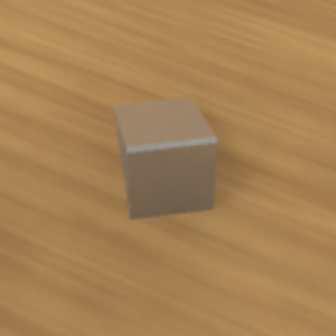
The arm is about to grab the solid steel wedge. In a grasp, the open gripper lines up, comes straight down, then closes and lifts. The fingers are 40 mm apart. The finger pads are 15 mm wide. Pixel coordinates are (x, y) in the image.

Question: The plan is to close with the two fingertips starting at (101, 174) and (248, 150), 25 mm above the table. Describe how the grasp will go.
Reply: It's held firmly, and lifts cleanly.
